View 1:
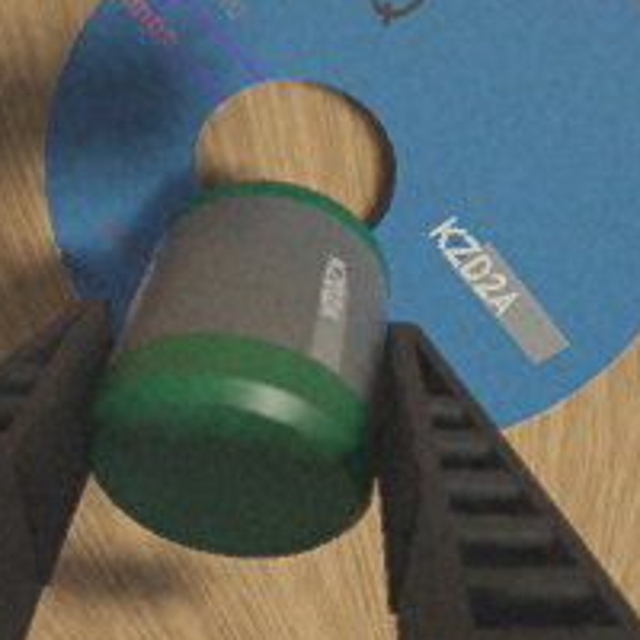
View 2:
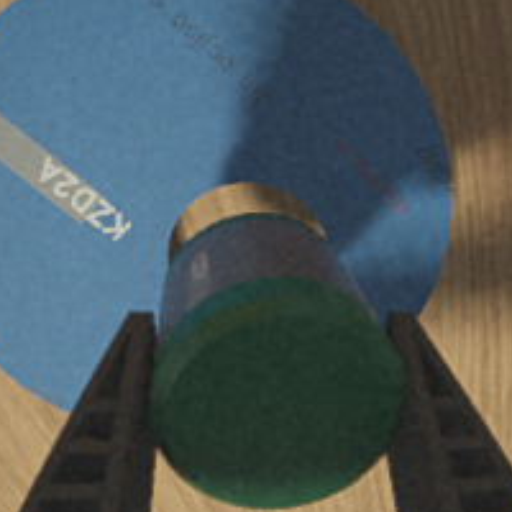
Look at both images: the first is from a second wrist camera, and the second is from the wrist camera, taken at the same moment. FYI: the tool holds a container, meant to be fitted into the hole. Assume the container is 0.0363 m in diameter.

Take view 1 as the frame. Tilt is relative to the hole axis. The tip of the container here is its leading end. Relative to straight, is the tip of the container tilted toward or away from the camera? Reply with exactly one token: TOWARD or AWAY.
TOWARD
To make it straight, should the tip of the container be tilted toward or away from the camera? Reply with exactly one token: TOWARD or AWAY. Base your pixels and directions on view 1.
AWAY
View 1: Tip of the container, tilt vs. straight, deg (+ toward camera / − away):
6°
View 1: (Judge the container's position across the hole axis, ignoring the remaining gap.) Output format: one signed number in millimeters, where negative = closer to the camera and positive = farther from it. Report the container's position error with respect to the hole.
4
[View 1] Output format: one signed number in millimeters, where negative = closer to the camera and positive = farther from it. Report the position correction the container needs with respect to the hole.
-4
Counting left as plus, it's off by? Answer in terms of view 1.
1 mm
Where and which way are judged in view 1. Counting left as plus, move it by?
-1 mm
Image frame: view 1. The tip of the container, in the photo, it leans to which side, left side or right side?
right
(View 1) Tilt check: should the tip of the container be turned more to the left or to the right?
left
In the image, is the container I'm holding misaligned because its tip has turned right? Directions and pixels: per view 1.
Yes
